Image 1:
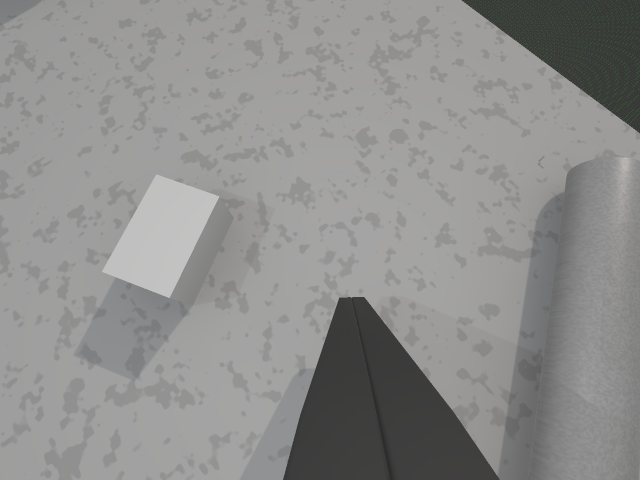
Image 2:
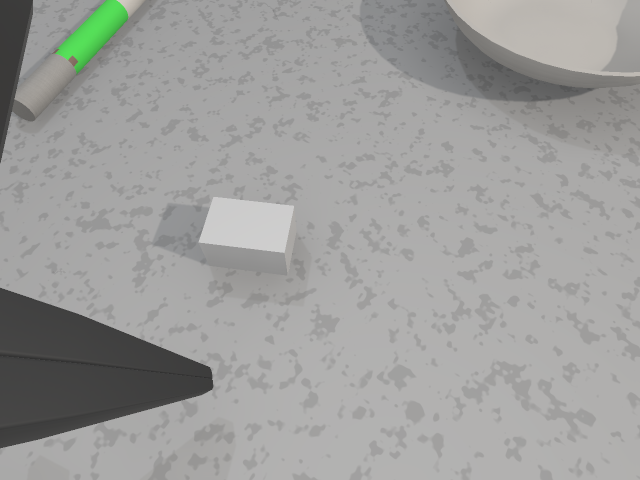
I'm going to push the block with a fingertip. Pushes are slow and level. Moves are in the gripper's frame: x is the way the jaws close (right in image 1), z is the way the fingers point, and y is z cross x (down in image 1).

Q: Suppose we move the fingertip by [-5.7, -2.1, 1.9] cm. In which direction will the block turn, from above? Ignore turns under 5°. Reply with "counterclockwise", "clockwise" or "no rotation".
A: counterclockwise

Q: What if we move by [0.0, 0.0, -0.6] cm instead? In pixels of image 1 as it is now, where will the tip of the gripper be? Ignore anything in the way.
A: [352, 313]
